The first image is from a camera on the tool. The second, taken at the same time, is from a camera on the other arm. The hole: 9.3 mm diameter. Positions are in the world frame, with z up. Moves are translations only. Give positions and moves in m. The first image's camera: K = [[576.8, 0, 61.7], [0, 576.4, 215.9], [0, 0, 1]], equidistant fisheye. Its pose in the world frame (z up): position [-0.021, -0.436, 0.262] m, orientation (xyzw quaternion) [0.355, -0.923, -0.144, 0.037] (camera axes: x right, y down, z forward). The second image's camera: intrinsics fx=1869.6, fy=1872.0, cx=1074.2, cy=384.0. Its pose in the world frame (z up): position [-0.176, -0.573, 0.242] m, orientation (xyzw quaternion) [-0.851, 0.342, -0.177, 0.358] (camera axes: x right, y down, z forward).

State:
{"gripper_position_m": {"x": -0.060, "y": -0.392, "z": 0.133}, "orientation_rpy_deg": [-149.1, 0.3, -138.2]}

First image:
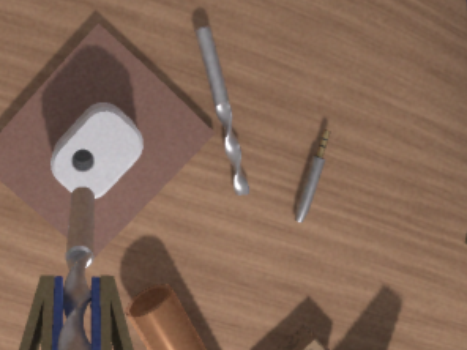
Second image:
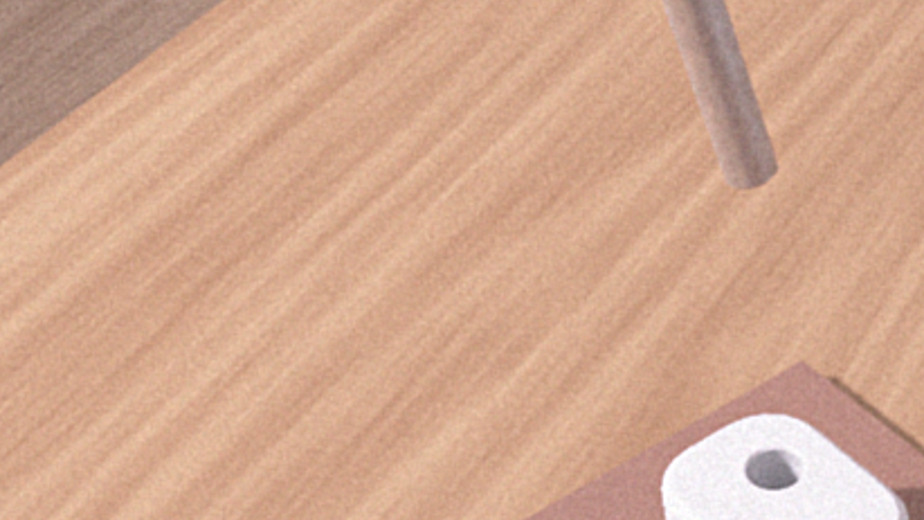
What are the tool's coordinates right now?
{"x": -0.060, "y": -0.392, "z": 0.133}
